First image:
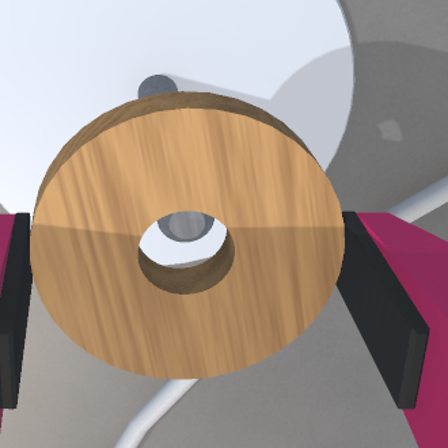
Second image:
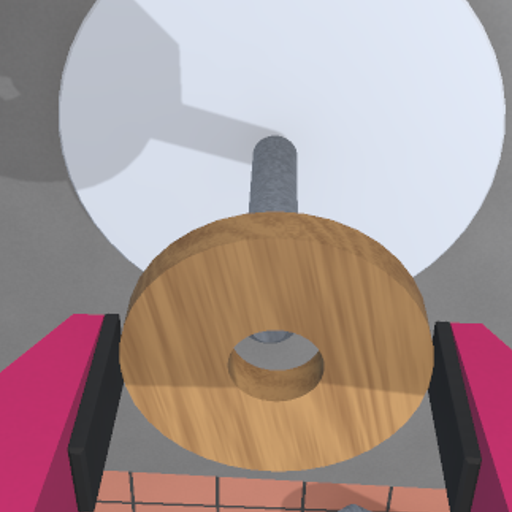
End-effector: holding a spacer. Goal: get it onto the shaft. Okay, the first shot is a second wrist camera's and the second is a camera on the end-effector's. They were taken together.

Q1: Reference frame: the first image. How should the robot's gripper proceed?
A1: It's lined up and straight, so push it straight on.
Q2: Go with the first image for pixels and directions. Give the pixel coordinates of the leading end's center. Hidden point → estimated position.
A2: (180, 229)
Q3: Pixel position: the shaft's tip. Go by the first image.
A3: (187, 223)
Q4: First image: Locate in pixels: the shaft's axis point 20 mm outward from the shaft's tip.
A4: (206, 308)
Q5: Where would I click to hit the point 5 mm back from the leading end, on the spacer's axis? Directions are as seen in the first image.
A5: (184, 247)
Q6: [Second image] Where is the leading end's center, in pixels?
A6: (276, 336)
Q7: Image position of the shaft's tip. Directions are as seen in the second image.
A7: (269, 328)
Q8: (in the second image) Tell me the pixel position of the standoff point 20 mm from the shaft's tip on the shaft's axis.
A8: (265, 428)
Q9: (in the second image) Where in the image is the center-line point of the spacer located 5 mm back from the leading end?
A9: (276, 359)
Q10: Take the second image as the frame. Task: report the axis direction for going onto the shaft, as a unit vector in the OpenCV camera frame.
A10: [0.02, -0.57, 0.82]
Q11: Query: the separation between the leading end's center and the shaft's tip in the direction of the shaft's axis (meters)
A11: 0.002
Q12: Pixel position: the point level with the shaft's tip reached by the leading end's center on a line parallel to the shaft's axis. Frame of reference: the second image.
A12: (276, 329)
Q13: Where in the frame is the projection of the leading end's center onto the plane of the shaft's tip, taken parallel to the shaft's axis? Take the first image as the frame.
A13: (179, 223)
